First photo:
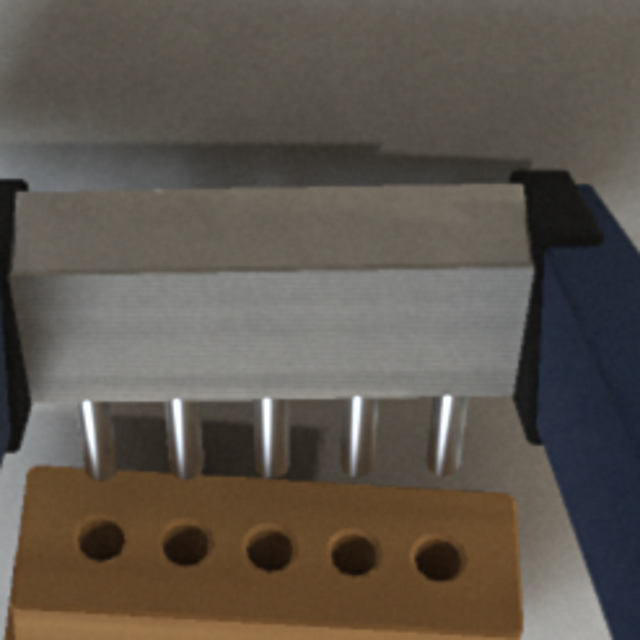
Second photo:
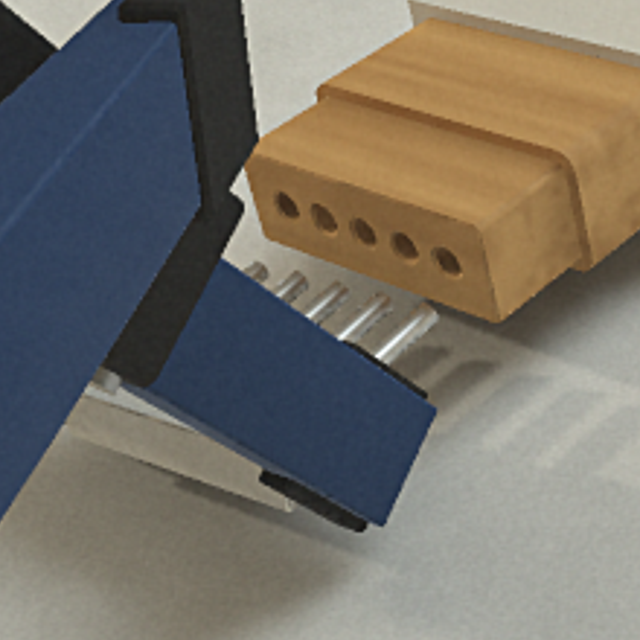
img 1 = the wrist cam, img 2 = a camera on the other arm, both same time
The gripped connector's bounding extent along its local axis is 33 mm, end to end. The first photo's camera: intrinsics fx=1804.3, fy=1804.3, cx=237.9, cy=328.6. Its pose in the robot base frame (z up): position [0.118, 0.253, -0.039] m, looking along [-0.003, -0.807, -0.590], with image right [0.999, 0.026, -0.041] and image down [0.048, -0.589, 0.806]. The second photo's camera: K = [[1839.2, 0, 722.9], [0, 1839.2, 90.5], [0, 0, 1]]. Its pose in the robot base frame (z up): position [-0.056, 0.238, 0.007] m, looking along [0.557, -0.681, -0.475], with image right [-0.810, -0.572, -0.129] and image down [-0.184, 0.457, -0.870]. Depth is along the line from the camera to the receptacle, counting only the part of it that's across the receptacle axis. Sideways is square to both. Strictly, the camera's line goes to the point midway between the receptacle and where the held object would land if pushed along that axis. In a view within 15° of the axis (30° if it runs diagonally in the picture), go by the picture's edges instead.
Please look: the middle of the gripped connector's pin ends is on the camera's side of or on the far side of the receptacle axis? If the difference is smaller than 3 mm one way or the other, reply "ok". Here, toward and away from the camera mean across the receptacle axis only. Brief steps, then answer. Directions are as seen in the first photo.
The first photo: leading end at x=271, y=464, receptacle at x=270, y=547
The second photo: leading end at x=341, y=290, receptacle at x=363, y=234
Let g be the gap along the axis, d the offset away from the first photo's camera, and s the offset to the right in the first photo
s ≈ -0.8 mm
In the first photo it looks 7.7 mm out along the axis: 0.49 g + 0.87 d = 7.7
In the second photo it looks 6.7 mm out along the axis: 0.86 g + 0.33 d + 0.39 s = 6.7
Solving: g = 6.1 mm, d = 5.4 mm
=> far side
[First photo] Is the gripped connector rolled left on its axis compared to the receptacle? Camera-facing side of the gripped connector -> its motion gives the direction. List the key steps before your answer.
Across its leading end, its midline runs from x=85, y=467 to x=458, y=461
Matched to the receptacle, that would run from x=86, y=460 to x=459, y=468
So it's rolled about 3° right
=> no
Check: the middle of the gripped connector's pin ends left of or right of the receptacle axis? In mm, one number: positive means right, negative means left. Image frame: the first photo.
-0.8
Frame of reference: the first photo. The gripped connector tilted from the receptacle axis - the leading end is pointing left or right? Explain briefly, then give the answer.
Leading end at x=271, y=464
30 mm back along its center line: x=270, y=253
If it were straight, that would be at x=295, y=267
The difference has a component of 26.9 px left
At about 12.41 px/mm, that's 26.9 / 12.41 = 2.2 mm
Its back end leans asin(2.2 / 30) = 4° that way, so its leading end points right
=> right
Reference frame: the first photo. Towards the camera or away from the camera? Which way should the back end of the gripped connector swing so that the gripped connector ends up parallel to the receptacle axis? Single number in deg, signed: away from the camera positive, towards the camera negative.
-2
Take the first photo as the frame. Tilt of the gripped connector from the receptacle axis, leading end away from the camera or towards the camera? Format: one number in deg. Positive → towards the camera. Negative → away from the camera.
2
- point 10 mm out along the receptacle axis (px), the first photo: x=277, y=493
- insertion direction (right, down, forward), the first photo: [-0.05, 0.59, 0.81]
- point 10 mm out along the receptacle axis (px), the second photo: x=309, y=272
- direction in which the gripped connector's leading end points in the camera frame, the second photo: [0.53, -0.51, 0.68]
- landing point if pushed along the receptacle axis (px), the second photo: x=373, y=267
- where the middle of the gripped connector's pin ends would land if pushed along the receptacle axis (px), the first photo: x=268, y=497
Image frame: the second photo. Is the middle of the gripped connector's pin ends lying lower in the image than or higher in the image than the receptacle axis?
lower
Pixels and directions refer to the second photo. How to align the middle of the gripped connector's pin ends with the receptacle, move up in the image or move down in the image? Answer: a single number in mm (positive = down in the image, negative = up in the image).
-4.6
